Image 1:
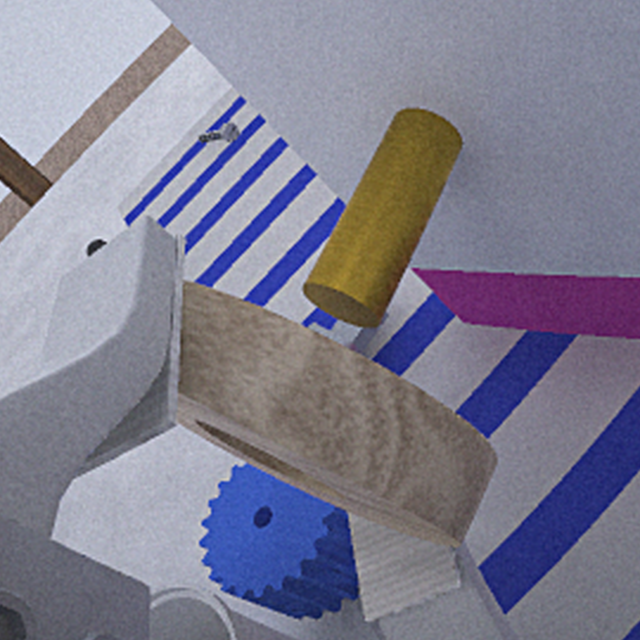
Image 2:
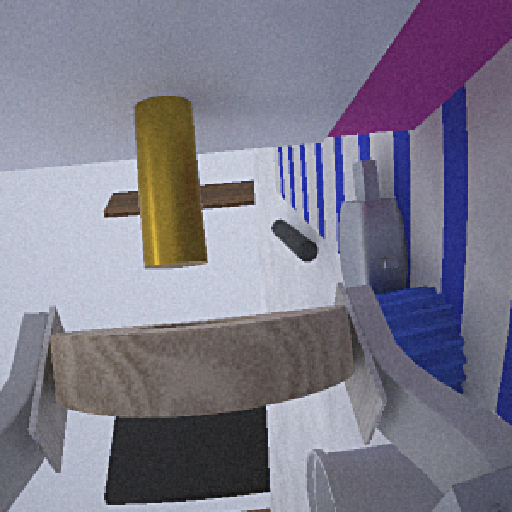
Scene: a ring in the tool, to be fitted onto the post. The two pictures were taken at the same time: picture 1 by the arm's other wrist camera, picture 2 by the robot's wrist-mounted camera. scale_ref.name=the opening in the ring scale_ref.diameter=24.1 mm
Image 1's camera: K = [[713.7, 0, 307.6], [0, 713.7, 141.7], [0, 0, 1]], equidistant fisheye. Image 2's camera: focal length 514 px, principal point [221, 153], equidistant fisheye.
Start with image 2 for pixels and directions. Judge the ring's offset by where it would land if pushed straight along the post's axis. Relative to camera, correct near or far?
Near
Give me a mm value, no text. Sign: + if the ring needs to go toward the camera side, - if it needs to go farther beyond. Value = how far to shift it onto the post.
1.6
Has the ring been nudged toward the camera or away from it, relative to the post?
Away from it
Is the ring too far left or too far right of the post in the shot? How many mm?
Right, 3.3 mm
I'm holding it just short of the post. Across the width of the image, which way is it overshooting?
To the right.
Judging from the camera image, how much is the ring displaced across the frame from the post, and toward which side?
3.3 mm toward the right
